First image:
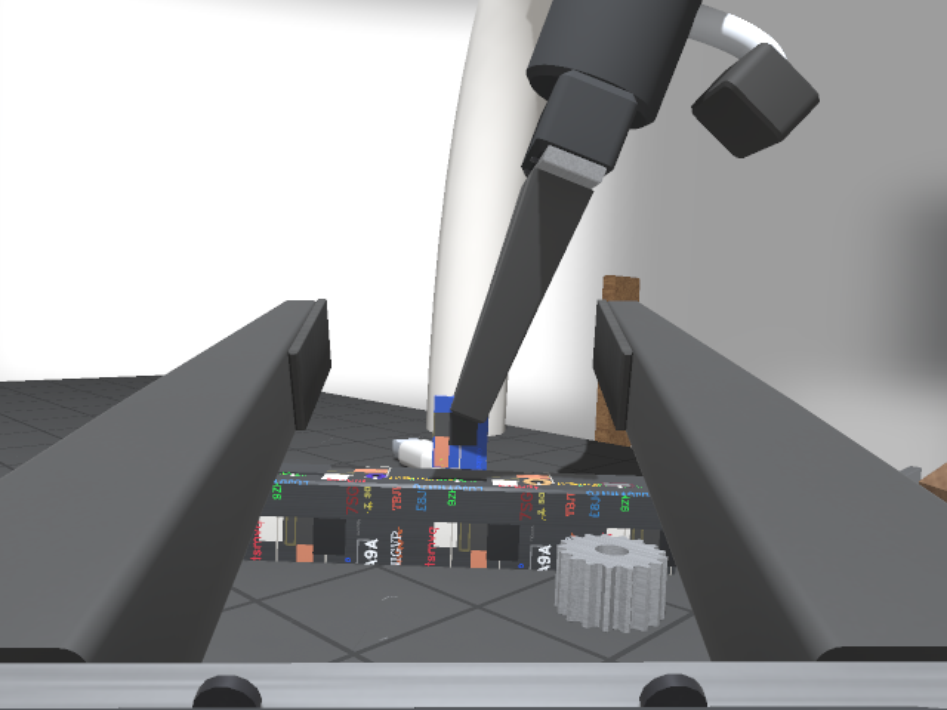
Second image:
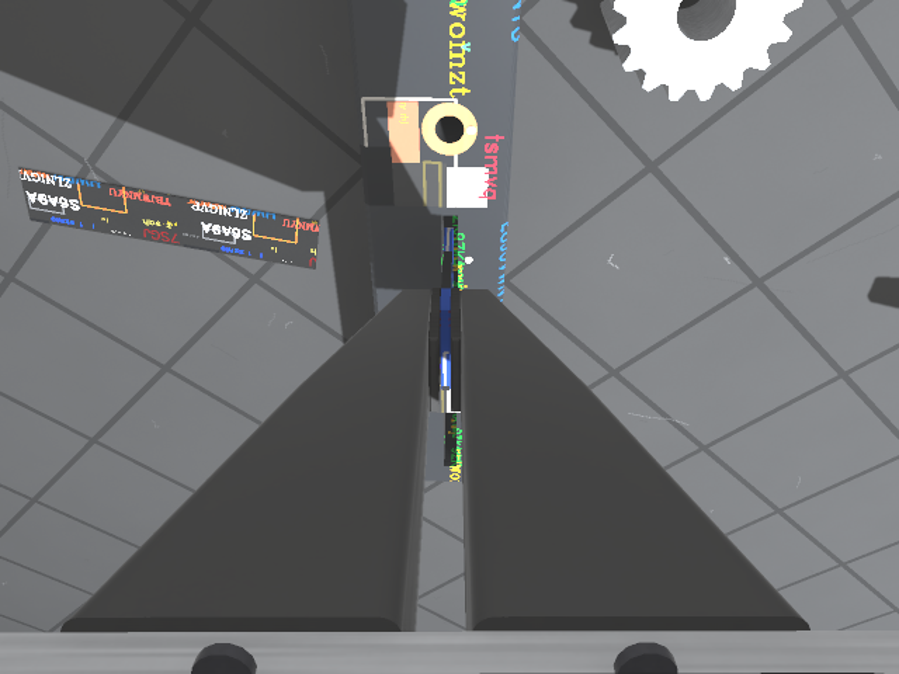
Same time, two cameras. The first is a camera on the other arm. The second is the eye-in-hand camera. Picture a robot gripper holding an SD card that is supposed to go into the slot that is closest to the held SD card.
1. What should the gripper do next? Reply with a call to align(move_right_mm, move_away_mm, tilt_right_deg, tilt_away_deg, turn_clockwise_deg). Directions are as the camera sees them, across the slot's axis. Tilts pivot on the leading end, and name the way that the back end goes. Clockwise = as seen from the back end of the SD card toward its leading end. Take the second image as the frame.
align(0.0, 0.7, 0, 0, 0)
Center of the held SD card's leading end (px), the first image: (459, 468)
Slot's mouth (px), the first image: (457, 479)
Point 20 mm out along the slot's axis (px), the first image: (459, 434)
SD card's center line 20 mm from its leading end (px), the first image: (460, 423)
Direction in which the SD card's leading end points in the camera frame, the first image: [-0.04, 1.00, 0.07]
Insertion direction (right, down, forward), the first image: [-0.04, 1.00, 0.07]
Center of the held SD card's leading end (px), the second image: (449, 267)
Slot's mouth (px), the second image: (449, 258)
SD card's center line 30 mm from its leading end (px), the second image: (445, 346)
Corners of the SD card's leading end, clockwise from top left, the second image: (444, 226), (453, 226), (453, 304), (445, 304)
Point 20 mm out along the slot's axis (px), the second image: (447, 307)
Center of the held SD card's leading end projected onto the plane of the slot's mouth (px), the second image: (449, 256)
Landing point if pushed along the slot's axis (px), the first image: (458, 479)
